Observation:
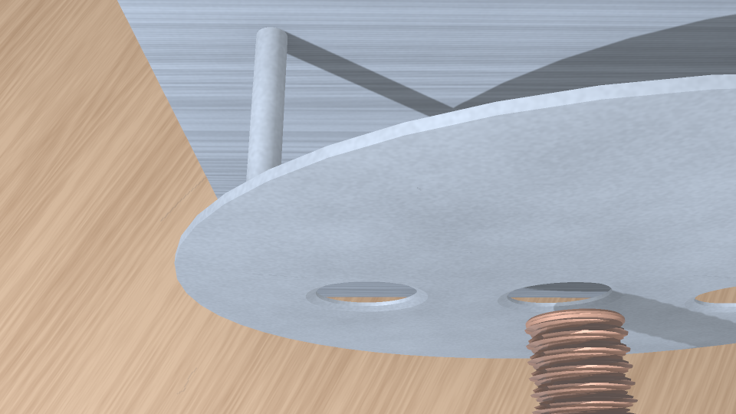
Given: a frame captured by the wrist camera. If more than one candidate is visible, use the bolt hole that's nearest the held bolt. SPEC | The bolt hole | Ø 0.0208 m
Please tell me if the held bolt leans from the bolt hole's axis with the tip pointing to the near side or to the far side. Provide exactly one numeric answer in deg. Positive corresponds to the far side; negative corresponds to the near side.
0

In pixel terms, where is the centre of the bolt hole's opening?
x=559, y=298

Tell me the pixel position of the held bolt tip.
x=574, y=319

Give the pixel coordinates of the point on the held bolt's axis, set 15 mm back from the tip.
x=582, y=396

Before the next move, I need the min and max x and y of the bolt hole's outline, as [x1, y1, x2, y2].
[507, 285, 612, 309]

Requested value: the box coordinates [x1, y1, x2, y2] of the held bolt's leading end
[528, 308, 621, 328]

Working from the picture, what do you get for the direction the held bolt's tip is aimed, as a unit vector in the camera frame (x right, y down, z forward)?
[0.00, -0.93, 0.38]

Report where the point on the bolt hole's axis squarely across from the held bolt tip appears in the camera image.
x=561, y=319

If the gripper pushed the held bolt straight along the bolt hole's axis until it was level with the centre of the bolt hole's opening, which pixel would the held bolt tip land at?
x=571, y=298
